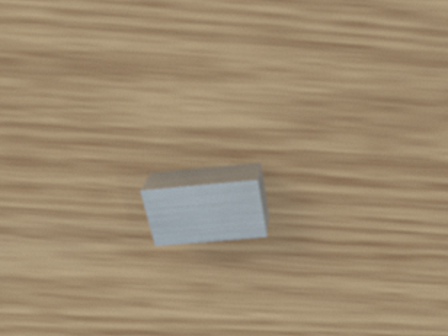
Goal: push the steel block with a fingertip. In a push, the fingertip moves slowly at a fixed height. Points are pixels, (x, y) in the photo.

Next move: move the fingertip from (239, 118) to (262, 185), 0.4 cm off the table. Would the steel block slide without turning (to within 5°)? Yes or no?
No
